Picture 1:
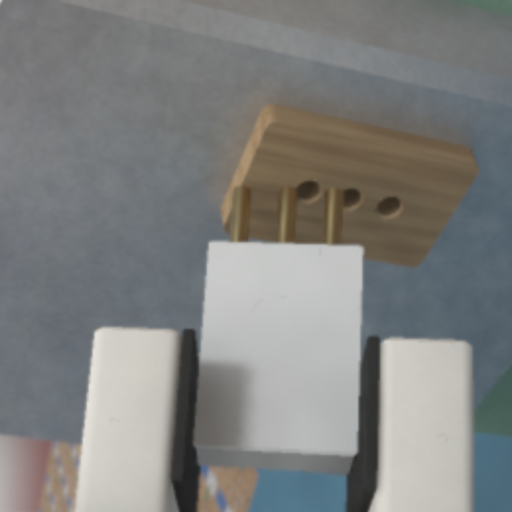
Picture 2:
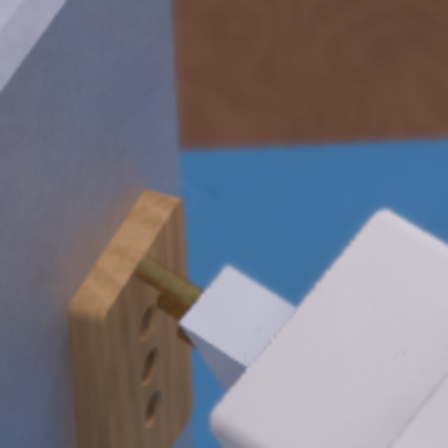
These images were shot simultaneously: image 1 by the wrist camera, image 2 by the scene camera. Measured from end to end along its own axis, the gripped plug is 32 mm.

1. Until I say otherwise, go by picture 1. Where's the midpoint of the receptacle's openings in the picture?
[349, 200]
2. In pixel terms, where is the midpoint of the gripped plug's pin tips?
[288, 191]
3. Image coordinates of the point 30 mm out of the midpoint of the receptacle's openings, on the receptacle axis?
[406, 398]
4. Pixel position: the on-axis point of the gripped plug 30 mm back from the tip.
[274, 446]
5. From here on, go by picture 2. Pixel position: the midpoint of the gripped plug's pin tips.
[165, 297]
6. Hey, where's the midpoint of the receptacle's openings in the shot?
[150, 366]
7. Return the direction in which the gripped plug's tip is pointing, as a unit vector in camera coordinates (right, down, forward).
[-0.71, -0.35, 0.61]
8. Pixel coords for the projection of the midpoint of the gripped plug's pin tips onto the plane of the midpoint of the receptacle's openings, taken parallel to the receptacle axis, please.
[149, 293]
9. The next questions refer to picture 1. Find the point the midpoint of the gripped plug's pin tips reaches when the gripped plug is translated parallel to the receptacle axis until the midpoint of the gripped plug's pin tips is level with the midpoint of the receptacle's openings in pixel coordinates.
[286, 183]
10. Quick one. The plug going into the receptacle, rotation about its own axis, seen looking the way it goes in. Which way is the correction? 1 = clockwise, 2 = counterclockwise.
1
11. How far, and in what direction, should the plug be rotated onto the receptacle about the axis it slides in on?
21 degrees clockwise
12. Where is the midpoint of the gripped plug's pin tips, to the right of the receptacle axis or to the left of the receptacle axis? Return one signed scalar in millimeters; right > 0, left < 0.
-6.3
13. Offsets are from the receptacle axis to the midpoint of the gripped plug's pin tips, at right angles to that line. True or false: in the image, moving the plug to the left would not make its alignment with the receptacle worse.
False
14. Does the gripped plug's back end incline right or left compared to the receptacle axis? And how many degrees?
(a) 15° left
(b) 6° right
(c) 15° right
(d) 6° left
a
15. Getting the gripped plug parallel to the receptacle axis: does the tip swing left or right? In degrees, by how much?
Left, 15°
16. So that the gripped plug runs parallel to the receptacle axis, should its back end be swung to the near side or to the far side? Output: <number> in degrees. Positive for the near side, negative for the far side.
16
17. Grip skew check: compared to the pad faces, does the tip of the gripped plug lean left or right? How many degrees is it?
0°
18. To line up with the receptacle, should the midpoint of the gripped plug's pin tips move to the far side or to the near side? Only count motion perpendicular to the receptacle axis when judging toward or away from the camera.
Far side
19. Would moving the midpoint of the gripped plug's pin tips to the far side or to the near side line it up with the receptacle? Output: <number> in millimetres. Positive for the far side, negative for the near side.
5.0
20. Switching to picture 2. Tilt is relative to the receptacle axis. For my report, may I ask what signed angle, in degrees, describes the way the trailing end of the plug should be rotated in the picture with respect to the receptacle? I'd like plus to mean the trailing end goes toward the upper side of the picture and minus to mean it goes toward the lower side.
+13°
